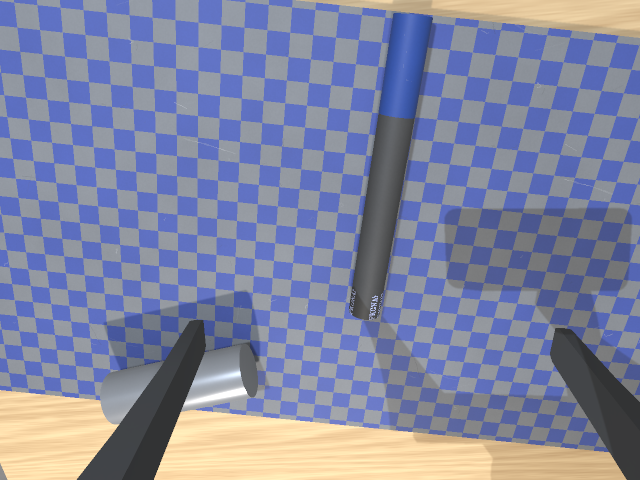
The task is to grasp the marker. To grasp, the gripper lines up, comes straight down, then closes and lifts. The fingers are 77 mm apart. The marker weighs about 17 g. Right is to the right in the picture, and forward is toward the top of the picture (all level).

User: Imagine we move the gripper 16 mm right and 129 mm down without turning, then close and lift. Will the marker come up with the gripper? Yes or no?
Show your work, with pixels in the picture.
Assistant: Open fingertips: (306, 179) and (474, 182)
Their height above the table: 8 mm
Way in: clear.
The fingers overlap it by 8 mm from their tips.
Width at the pads: 16 mm
Once gripped, the pads press on it about 5° from head-on.
Weight: about 17 g
Center of mass: (385, 180), 1 mm horizontally from the middle of where it's gripped
The pads can hold that.
Answer: Yes

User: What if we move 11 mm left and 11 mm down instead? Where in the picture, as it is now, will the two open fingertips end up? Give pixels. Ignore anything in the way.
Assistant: (169, 308) and (487, 315)

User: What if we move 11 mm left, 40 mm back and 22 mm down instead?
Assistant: (199, 406) and (460, 413)

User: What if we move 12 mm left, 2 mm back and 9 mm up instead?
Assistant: (136, 365) and (507, 374)

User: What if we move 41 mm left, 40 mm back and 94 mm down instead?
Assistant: (172, 290) and (351, 294)
